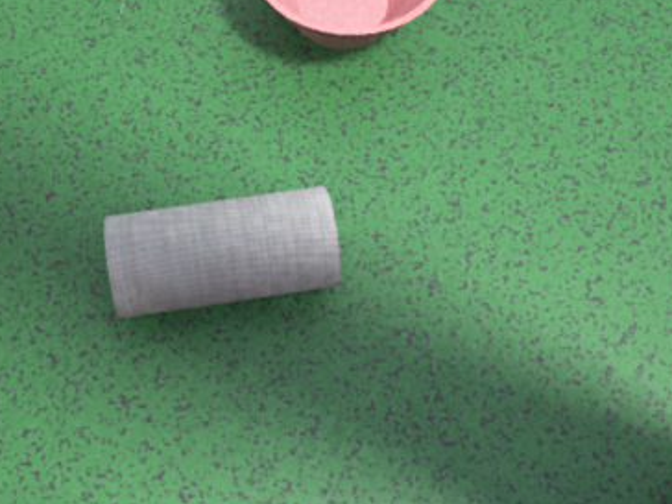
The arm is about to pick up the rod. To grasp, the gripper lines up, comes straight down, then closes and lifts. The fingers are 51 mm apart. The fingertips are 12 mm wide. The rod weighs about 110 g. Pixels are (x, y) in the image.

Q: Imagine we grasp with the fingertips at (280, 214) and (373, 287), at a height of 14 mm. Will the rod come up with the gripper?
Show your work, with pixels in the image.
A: Way in: a finger hits the rod at (270, 198).
Answer: No.
